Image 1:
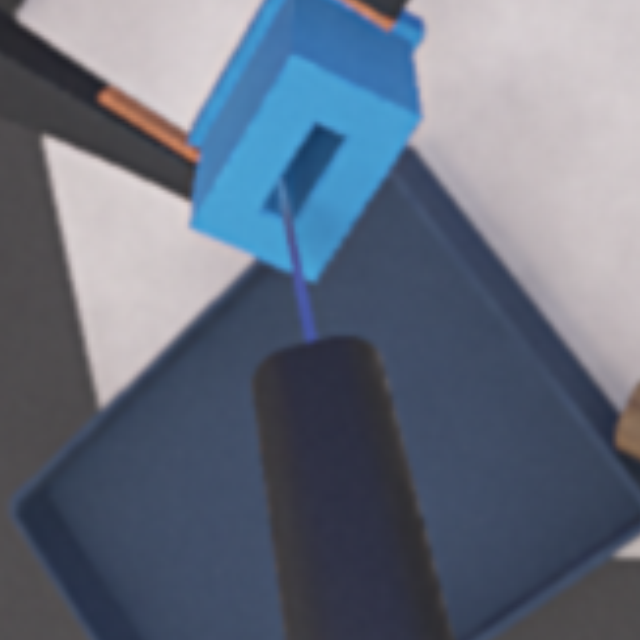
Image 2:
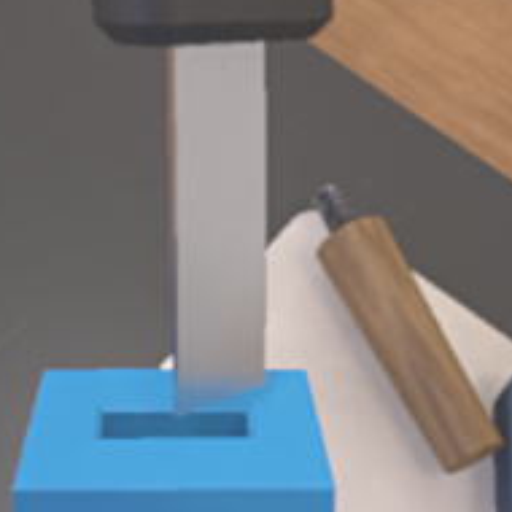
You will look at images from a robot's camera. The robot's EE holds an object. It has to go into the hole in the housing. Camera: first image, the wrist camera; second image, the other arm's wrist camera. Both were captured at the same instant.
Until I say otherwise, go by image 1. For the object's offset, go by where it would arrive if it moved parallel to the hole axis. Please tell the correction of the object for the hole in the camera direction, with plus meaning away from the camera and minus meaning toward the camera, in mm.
-3.9 mm

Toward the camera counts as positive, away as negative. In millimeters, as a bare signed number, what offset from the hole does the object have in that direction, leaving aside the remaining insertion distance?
-3.9

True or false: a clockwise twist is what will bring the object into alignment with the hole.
True

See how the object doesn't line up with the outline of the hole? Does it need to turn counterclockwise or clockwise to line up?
clockwise

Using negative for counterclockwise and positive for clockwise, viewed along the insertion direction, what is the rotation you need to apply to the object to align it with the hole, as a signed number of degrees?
+37.1°

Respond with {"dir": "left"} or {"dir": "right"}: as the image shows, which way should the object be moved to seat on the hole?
{"dir": "right"}

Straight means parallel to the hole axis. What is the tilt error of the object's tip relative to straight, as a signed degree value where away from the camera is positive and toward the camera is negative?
-2.7°

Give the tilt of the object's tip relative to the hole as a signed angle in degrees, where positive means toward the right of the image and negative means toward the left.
-7.9°

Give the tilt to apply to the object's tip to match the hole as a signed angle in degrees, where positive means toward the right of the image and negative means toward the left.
+7.9°

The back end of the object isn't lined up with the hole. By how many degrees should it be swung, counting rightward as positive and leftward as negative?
-7.9°
